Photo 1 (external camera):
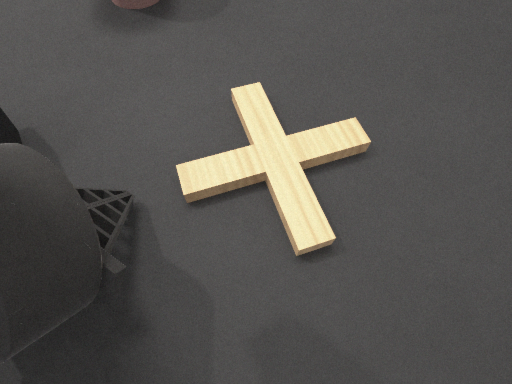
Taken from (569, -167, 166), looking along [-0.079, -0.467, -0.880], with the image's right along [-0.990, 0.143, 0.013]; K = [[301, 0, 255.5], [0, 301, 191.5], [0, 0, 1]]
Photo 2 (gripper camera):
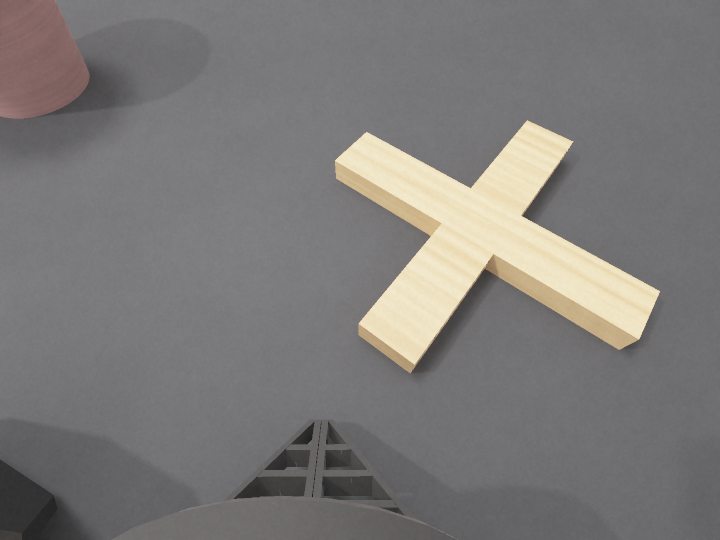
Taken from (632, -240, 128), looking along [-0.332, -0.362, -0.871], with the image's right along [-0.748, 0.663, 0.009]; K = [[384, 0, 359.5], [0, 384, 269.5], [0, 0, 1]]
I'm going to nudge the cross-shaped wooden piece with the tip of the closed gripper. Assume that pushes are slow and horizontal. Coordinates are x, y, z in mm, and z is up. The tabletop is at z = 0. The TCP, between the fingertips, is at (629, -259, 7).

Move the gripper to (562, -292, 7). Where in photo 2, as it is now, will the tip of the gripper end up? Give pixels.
(404, 232)

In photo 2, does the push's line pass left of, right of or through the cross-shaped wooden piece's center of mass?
Left of it

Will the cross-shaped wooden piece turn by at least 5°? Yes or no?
Yes
